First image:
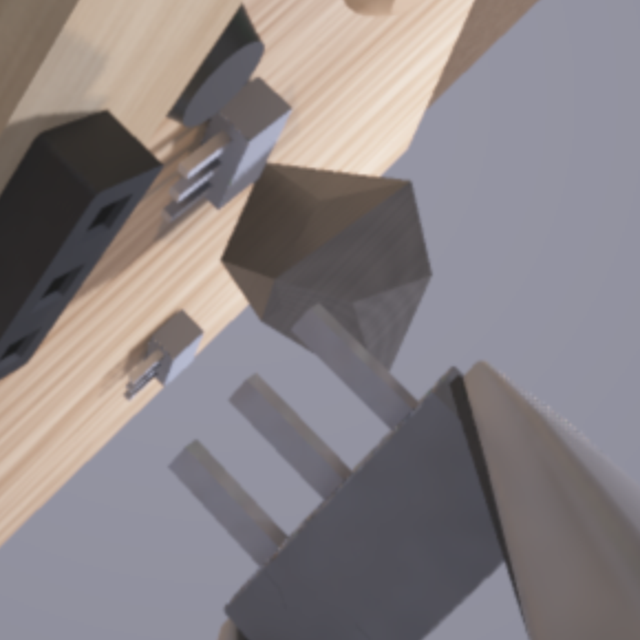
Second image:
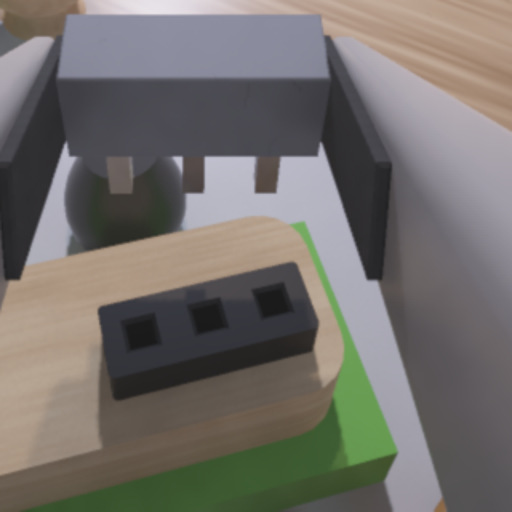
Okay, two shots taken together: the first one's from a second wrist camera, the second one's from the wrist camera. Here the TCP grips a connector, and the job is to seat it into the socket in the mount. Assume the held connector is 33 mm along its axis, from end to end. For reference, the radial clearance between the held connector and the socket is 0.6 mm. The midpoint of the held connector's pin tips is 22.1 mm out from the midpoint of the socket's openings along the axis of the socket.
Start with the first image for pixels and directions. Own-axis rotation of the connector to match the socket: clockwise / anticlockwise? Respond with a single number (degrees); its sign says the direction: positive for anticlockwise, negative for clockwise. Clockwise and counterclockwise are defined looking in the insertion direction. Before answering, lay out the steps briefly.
Across its leading end, its midline runs from (173,462) to (314,305)
Matched to the socket, that would run from (186,451) to (303,313)
So it's rolled about 14° clockwise
=> 14

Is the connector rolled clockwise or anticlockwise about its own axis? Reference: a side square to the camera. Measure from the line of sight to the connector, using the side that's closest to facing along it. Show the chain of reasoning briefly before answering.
Across its leading end, its midline runs from (173,462) to (314,305)
Square to the camera, that would run from (160,469) to (321,304)
So it's rolled about 24° anticlockwise
=> anticlockwise

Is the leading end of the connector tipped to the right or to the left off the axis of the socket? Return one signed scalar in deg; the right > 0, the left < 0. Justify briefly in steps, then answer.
Leading end at (242,385)
30 mm back along its center line: (426,577)
If it were straight, that would be at (426,577)
The difference has a component of 0.0 px to the left
At about 8.88 px/mm, that's 0.0 / 8.88 = 0.0 mm
Its tail end leans asin(0.0 / 30) = 0° that way
=> 0

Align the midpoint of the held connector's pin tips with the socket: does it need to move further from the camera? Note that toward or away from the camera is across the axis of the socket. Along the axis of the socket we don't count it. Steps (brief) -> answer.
The first image: leading end at (242,385), socket at (58,288)
The second image: leading end at (193,184), socket at (207,316)
Let g be the gap along the axis, d the offset away from the first image's camera, and s the offset to the right in the first image
s ≈ 7.7 mm
In the first image it looks 23.9 mm out along the axis: 0.97 g + 0.25 d - 0.01 s = 23.9
In the second image it looks 20.9 mm out along the axis: 0.45 g + 0.82 d + 0.36 s = 20.9
Solving: g = 22.2 mm, d = 9.9 mm
=> no
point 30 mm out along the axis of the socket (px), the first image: (238,480)
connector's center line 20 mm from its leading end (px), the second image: (193,107)
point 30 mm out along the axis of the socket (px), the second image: (210,222)
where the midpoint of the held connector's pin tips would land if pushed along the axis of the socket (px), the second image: (193,254)
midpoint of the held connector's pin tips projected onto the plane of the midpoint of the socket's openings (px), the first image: (118,258)

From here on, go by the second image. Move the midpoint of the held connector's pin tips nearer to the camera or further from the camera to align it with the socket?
nearer

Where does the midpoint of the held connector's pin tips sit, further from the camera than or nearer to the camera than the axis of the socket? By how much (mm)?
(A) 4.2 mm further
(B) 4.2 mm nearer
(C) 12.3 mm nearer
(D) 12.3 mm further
D
